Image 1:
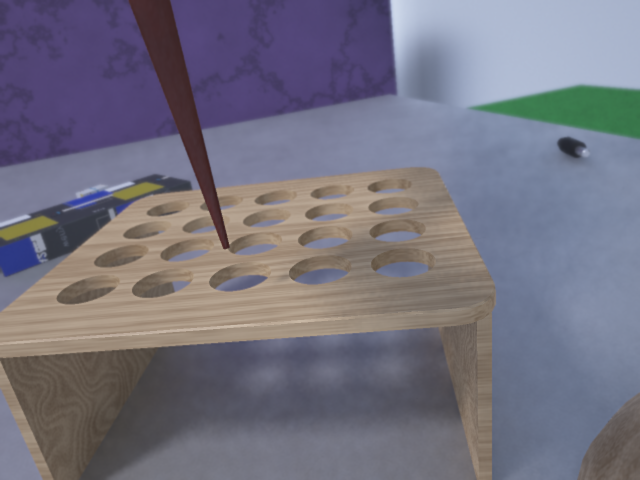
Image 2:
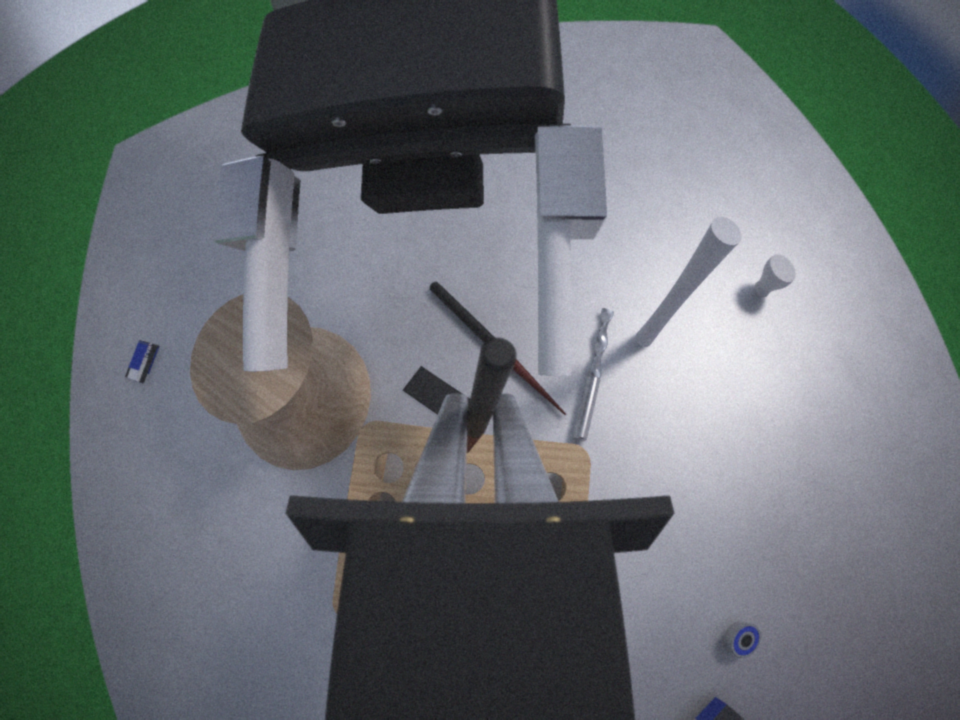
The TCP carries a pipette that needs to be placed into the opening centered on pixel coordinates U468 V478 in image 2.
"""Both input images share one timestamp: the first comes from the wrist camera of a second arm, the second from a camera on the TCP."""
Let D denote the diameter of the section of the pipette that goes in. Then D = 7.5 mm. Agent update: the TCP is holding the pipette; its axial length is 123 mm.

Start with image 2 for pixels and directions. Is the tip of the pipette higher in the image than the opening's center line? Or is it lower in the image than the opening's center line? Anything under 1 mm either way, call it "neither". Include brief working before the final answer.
Leading end at (467, 451), opening at (468, 478)
Gap along the axis ≈ 12.5 mm
Pushed straight in, it lands at (468, 455)
Its miss has a component of 23.0 px up in the image
Scale that way ≈ 2.04 px/mm
Offset = 23.0 / 2.04 = 11.3 mm
Answer: higher

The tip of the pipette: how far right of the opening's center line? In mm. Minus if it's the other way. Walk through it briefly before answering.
Leading end at (467, 451), opening at (468, 478)
Gap along the axis ≈ 12.5 mm
Pushed straight in, it lands at (468, 455)
Its miss has a component of 0.9 px left
Scale that way ≈ 2.07 px/mm
Offset = 0.9 / 2.07 = 0.4 mm
Answer: -0.4

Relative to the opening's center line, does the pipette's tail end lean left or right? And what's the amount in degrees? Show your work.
Leading end at (467, 451)
50 mm back along its center line: (474, 428)
If it were straight, that would be at (463, 429)
The difference has a component of 11.0 px right
At about 2.83 px/mm, that's 11.0 / 2.83 = 3.9 mm
Its tail end leans asin(3.9 / 50) = 4° that way, so its leading end points left
Answer: right, 4 degrees

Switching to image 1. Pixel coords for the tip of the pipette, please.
(226, 247)

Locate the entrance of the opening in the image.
(240, 275)

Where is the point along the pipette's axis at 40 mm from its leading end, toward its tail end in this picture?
(167, 56)

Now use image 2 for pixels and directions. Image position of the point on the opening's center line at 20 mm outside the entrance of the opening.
(467, 474)

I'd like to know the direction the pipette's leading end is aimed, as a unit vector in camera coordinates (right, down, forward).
[-0.08, 0.35, 0.93]

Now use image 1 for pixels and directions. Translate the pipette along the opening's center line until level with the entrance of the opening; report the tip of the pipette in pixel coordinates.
(237, 298)

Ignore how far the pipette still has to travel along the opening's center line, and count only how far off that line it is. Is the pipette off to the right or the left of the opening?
It's off to the left.

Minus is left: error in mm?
-1.7 mm
